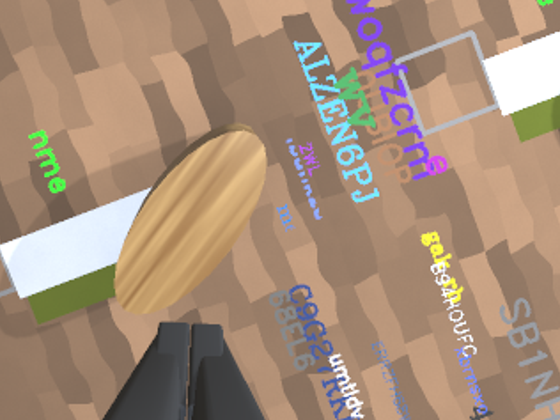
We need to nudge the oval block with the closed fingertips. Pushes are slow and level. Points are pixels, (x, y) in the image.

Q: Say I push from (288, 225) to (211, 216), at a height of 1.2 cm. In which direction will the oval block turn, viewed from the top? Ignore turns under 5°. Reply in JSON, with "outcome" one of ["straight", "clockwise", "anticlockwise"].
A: {"outcome": "straight"}
